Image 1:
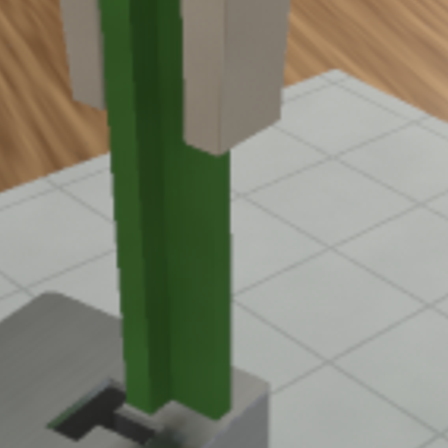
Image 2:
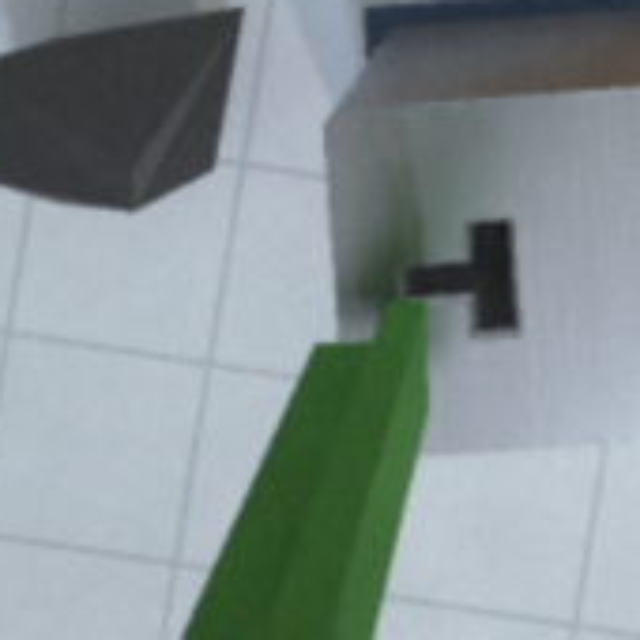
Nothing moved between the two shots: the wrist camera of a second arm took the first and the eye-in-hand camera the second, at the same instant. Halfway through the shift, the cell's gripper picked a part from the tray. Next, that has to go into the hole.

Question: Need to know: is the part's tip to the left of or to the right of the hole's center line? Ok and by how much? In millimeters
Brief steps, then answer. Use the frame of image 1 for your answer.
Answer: Tip at (189, 398), hole at (114, 418)
Gap along the axis ≈ 6.2 mm
Pushed straight in, it lands at (190, 422)
Its miss has a component of 75.4 px to the right
Scale that way ≈ 5.04 px/mm
Offset = 75.4 / 5.04 = 15.0 mm
Answer: Right, 15.0 mm
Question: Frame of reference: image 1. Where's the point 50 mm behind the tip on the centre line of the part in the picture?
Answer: (183, 178)
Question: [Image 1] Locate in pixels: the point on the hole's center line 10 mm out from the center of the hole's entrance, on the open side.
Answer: (111, 379)
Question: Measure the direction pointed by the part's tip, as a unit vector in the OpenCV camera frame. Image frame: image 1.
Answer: [-0.08, 0.80, 0.60]
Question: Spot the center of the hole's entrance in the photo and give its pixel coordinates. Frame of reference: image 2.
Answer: (457, 281)
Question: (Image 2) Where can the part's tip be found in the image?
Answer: (371, 356)
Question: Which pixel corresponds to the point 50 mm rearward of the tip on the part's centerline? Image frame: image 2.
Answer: (276, 624)
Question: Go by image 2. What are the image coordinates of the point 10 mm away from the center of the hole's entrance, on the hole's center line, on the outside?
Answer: (449, 315)
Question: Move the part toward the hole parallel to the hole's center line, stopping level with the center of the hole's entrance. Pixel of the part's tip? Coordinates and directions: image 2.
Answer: (379, 334)
